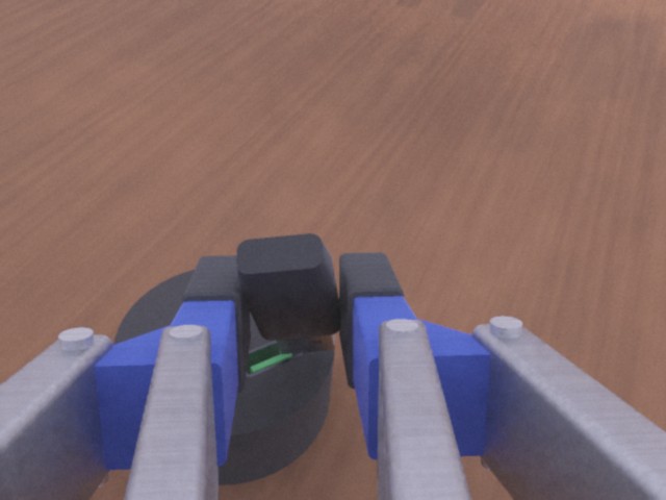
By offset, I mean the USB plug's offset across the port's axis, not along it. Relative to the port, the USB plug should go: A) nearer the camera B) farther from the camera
A
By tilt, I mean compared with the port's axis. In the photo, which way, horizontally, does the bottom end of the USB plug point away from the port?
Right
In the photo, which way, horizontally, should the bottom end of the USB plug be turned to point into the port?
Left
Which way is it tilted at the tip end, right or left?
right
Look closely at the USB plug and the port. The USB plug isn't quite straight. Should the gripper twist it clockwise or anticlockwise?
anticlockwise
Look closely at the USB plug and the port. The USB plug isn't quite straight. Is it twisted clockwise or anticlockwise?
clockwise
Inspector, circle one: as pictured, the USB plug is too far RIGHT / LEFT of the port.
Right
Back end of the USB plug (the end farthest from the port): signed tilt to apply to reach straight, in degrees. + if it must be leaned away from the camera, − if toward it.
18°
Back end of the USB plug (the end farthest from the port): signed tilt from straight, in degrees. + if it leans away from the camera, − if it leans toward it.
-18°
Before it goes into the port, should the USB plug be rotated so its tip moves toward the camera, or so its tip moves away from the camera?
It should be rotated so its tip moves toward the camera.
